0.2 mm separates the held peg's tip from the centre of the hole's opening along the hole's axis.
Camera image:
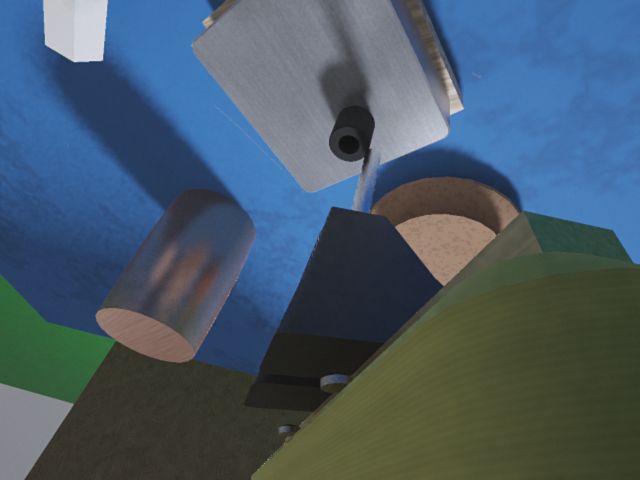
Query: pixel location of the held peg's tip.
(373, 154)
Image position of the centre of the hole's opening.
(348, 144)
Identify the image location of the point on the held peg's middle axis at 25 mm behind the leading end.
(361, 204)
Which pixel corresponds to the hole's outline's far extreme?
(346, 153)
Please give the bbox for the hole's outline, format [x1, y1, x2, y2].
[338, 135, 359, 154]
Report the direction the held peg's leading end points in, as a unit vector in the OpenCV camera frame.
[0.22, -0.73, 0.65]
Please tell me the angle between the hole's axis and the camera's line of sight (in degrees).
33°
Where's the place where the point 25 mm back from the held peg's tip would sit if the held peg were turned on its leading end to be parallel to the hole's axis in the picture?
(361, 203)
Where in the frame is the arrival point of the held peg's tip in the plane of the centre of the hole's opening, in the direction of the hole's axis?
(373, 154)
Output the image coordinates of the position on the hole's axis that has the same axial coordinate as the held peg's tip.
(348, 145)
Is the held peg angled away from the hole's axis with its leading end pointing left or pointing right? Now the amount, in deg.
0°
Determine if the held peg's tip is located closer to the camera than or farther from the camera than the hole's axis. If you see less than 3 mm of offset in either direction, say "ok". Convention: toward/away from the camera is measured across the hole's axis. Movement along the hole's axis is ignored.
ok
